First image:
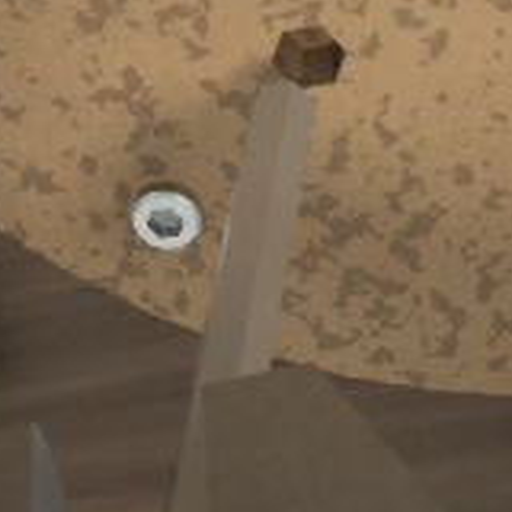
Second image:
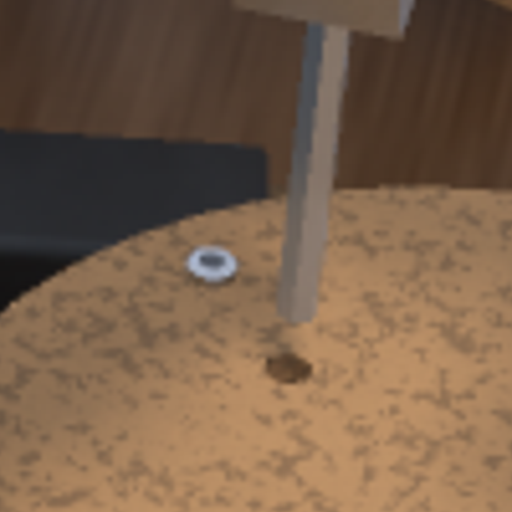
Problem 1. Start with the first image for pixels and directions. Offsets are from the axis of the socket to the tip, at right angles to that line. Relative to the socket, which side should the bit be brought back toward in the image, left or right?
Right

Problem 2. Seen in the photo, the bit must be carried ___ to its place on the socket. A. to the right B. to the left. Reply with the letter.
A

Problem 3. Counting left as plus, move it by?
-0.9 mm
